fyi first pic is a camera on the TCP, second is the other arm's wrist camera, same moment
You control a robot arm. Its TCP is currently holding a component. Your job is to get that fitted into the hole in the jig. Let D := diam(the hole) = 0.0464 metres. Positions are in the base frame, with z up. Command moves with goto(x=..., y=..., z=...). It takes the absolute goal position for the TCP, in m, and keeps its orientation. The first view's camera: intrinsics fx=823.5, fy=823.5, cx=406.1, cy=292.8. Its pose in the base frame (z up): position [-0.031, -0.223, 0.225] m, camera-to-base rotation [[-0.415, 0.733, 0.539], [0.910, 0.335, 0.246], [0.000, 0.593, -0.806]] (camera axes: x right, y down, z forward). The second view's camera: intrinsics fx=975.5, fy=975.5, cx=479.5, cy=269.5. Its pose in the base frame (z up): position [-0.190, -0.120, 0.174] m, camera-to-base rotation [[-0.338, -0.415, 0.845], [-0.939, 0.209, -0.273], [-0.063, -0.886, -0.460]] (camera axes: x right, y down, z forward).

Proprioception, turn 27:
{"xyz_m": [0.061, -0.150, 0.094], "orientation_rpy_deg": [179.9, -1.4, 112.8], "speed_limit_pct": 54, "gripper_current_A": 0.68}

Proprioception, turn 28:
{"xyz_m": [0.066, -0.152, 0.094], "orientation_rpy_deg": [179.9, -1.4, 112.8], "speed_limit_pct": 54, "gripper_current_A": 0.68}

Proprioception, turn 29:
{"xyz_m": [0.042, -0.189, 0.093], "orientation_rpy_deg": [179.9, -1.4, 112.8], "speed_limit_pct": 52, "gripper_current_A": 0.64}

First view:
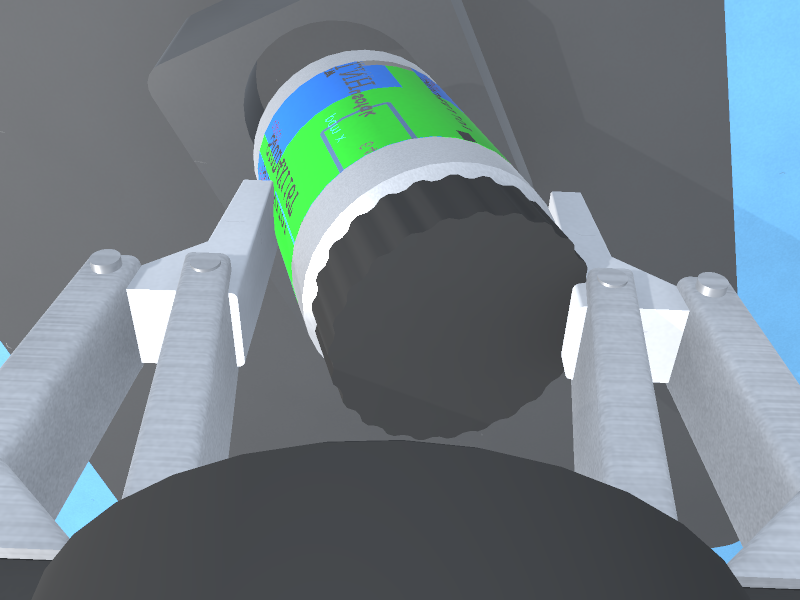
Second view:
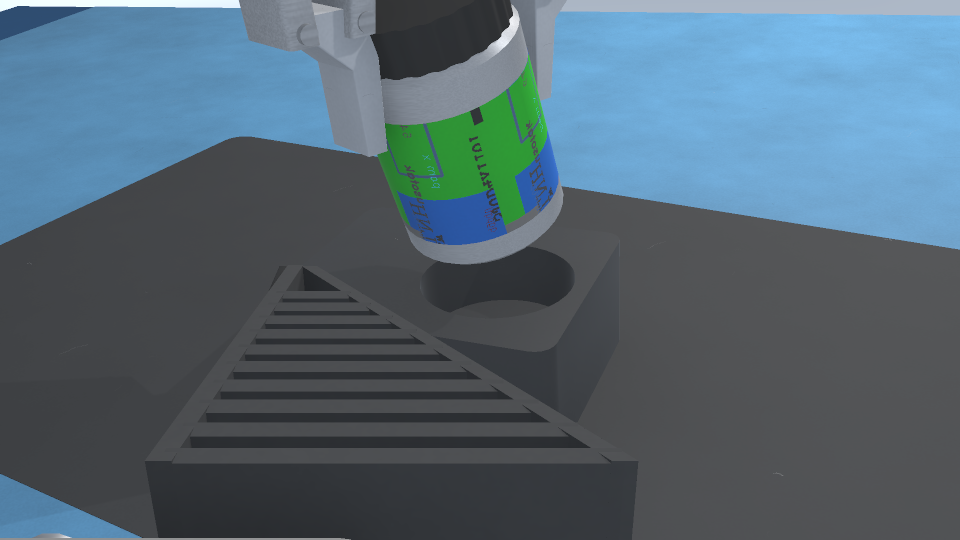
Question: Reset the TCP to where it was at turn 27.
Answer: goto(x=0.061, y=-0.150, z=0.094)

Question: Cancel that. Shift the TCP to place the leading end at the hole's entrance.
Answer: goto(x=0.047, y=-0.193, z=0.070)

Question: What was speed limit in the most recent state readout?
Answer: 52%
